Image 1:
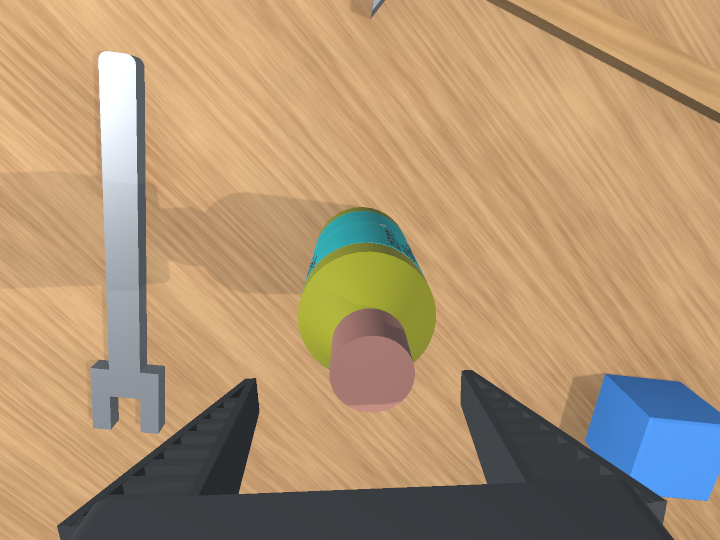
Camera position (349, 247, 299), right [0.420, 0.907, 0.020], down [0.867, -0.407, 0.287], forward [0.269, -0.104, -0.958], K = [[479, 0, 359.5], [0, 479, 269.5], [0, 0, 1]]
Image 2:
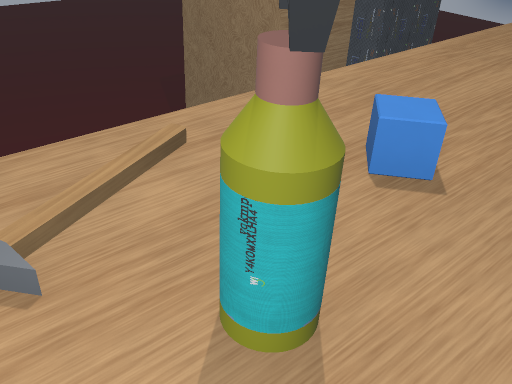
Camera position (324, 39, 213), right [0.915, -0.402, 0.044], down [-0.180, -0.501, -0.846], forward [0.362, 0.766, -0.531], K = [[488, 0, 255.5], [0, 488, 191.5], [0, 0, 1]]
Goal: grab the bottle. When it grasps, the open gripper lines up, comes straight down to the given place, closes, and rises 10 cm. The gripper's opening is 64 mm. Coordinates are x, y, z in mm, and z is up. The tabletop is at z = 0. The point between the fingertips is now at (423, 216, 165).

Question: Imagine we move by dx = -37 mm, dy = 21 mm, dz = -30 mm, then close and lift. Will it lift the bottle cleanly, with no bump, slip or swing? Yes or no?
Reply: No

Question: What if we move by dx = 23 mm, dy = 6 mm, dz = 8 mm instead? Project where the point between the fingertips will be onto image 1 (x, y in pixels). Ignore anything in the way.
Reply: (409, 455)

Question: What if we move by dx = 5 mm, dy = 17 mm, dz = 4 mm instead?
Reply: (416, 390)
